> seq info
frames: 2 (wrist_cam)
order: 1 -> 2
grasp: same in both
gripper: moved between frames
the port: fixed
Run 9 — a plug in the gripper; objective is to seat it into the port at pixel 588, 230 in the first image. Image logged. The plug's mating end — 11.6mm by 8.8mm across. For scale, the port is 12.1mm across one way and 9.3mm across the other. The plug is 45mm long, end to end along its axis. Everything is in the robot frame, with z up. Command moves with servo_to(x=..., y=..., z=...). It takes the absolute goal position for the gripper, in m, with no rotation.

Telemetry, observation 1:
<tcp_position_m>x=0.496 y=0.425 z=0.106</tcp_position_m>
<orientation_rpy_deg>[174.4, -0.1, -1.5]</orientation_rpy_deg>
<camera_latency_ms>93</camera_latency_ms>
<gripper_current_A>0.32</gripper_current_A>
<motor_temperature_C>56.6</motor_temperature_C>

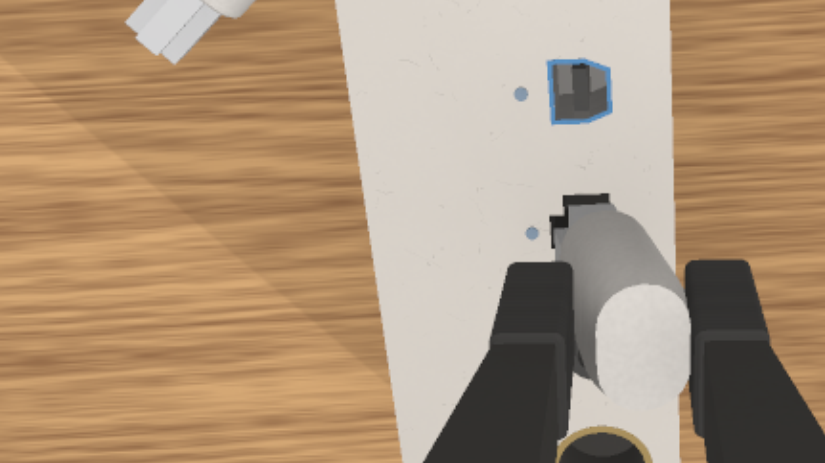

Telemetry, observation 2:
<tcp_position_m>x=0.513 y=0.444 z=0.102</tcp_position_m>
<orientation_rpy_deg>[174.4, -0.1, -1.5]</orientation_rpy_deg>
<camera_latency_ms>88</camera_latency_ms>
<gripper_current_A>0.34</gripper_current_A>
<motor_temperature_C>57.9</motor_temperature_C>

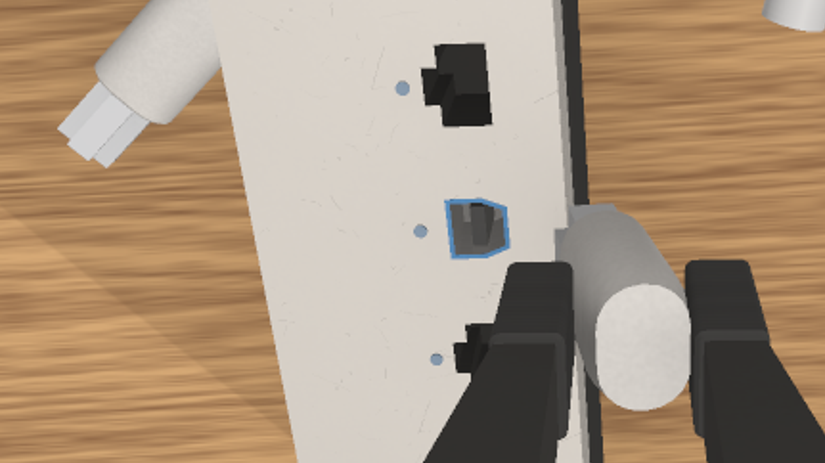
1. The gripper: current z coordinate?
0.102 m

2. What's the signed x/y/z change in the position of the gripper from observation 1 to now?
x=0.017 y=0.019 z=-0.004
